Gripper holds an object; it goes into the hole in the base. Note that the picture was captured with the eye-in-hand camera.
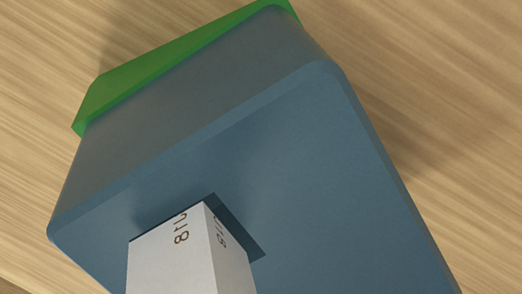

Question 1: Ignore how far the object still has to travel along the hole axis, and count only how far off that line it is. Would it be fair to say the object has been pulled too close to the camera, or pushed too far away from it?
pulled
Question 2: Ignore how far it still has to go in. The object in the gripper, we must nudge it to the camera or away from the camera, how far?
Away from the camera, 3.2 mm.
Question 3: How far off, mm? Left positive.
2.1 mm
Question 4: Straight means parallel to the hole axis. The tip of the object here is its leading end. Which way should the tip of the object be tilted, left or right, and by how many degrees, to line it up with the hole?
Right, 3 degrees
